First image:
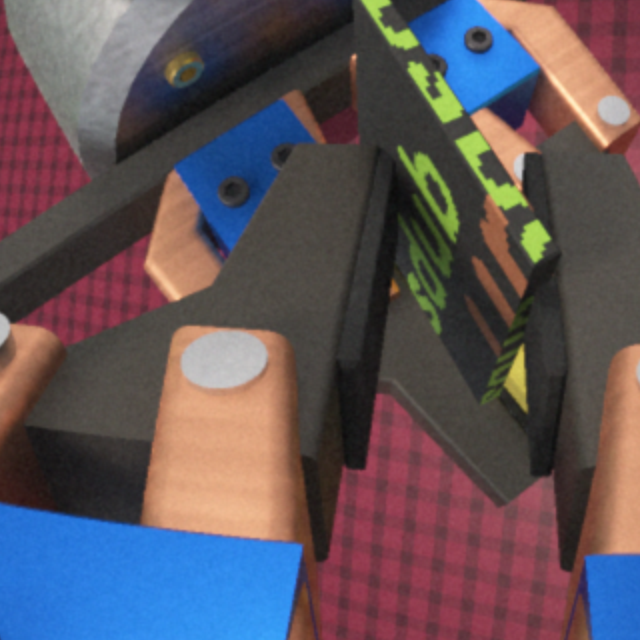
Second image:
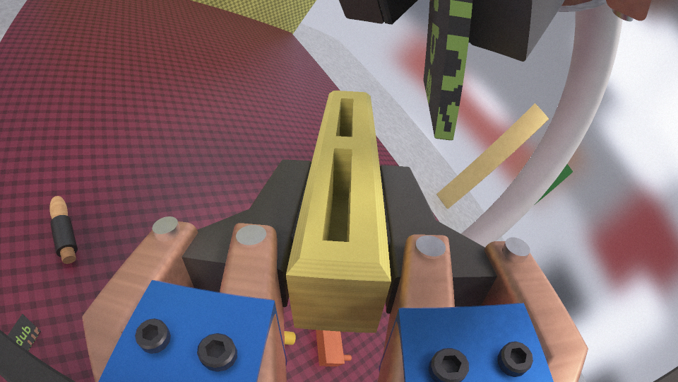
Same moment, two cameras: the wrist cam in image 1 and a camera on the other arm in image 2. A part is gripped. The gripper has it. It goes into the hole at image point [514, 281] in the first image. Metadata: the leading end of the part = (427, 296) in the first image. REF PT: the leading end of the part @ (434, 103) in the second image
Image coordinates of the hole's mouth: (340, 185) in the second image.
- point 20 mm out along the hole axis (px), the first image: (534, 205)
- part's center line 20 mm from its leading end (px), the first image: (438, 198)
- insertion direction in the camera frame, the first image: [-0.02, 0.46, 0.89]
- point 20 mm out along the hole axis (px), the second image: (345, 63)
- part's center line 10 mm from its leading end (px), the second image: (442, 34)
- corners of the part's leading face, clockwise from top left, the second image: (423, 81), (434, 82), (452, 141), (434, 139)
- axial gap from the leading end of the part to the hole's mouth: 15.4 mm
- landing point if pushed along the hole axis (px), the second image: (417, 190)
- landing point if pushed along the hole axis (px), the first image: (426, 343)
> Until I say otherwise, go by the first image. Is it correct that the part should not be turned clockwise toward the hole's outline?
Yes
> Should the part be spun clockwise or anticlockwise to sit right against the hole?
anticlockwise
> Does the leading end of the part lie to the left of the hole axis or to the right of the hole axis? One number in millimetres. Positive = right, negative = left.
-8.9
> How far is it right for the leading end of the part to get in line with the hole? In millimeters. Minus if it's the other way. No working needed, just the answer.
8.9
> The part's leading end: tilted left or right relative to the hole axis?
left
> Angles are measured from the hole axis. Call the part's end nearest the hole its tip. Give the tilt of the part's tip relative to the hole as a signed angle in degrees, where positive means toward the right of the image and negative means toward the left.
-2°
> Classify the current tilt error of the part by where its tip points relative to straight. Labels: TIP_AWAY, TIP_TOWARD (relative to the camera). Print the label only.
TIP_TOWARD
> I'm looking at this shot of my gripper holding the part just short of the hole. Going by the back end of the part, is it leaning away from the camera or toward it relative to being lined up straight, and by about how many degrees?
Away from the camera, 2°
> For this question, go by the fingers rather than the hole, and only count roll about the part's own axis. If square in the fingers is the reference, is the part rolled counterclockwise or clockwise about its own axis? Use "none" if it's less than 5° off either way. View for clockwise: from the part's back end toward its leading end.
counterclockwise
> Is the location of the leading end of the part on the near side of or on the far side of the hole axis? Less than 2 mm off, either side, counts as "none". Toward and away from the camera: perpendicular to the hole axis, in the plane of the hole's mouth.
near side
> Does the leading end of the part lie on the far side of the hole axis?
no
